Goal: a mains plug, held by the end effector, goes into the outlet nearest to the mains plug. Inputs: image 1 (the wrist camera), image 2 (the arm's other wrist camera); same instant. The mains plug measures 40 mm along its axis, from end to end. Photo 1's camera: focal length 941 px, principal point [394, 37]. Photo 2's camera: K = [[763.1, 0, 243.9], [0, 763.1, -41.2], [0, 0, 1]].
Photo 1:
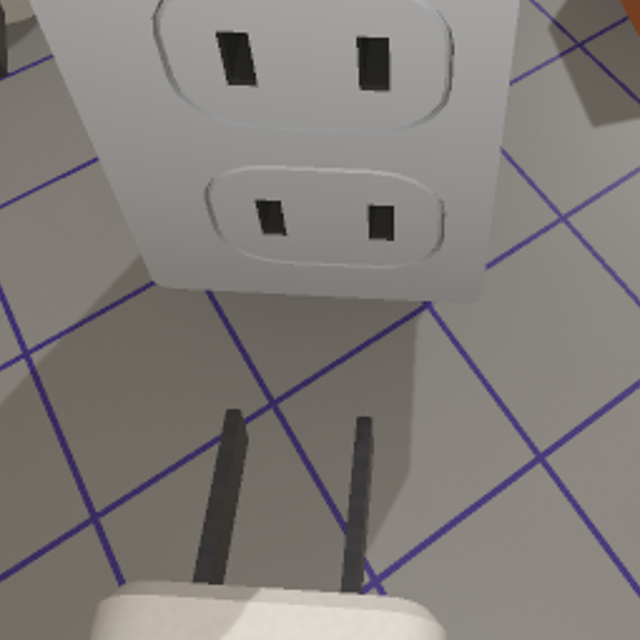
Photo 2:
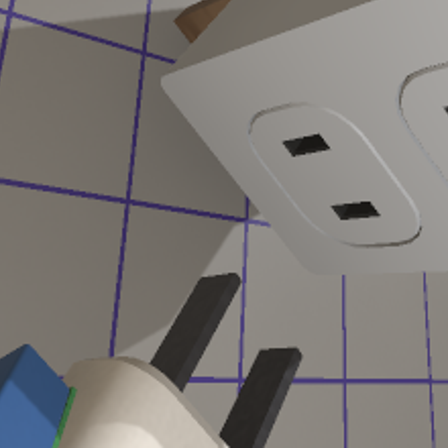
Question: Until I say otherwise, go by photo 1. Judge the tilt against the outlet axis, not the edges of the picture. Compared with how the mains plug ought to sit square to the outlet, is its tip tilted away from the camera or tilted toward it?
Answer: Away from the camera
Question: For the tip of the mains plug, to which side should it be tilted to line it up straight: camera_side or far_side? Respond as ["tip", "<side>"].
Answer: ["tip", "camera_side"]
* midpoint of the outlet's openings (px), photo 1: [326, 220]
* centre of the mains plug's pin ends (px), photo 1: [301, 425]
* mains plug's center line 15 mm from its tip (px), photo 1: [278, 594]
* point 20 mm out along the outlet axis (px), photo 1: [304, 394]
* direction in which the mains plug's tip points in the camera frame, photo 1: [0.06, -0.69, 0.72]
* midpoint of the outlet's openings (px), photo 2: [330, 178]
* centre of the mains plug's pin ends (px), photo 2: [252, 314]
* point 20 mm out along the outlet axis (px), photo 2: [264, 293]
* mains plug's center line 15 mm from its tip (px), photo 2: [193, 430]
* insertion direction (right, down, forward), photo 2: [0.50, -0.52, 0.69]
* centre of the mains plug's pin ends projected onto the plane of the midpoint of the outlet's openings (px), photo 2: [330, 179]
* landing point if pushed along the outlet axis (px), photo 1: [326, 221]
